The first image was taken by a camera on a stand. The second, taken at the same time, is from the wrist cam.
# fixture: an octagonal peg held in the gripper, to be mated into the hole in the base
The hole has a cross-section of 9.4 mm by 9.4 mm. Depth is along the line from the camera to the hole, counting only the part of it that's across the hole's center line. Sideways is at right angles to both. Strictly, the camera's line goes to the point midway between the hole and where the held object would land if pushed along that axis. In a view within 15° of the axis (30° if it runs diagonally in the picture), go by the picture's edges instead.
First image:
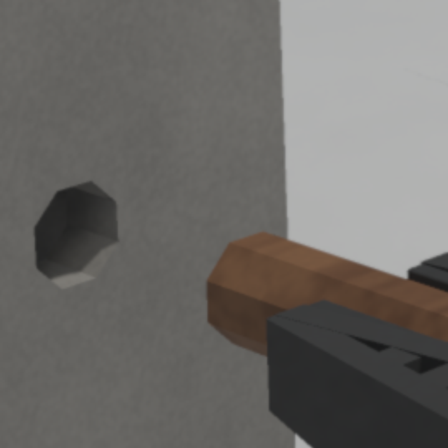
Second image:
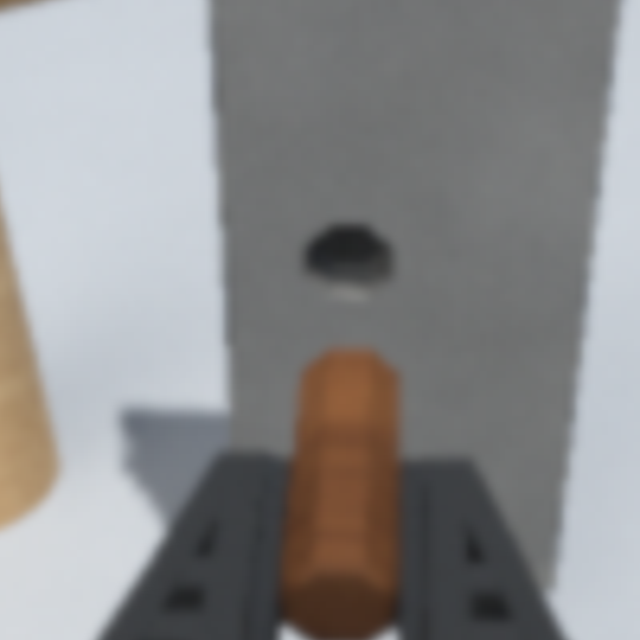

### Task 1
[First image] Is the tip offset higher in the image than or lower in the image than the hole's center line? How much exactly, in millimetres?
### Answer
0.7 mm higher

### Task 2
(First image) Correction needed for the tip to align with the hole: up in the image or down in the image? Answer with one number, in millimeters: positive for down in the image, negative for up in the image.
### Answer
0.7

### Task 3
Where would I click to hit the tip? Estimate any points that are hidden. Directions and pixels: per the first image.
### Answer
(244, 286)

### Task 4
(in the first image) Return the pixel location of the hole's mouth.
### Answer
(76, 234)

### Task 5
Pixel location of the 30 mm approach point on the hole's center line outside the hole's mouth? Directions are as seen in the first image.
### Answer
(298, 314)

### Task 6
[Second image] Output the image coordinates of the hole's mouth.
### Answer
(348, 262)

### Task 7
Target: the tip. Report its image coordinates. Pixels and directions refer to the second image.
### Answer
(350, 385)

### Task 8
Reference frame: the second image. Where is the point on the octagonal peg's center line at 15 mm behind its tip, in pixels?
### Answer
(344, 491)

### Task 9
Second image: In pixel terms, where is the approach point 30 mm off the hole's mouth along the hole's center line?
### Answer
(338, 440)

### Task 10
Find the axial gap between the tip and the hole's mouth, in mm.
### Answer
22.2

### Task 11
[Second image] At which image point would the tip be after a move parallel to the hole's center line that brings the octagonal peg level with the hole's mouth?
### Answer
(356, 260)

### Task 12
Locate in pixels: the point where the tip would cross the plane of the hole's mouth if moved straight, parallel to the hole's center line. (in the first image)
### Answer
(83, 229)

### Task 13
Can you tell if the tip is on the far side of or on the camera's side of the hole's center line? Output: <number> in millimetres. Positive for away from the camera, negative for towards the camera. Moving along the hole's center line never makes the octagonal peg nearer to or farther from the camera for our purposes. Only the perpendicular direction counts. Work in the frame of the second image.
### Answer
-0.4
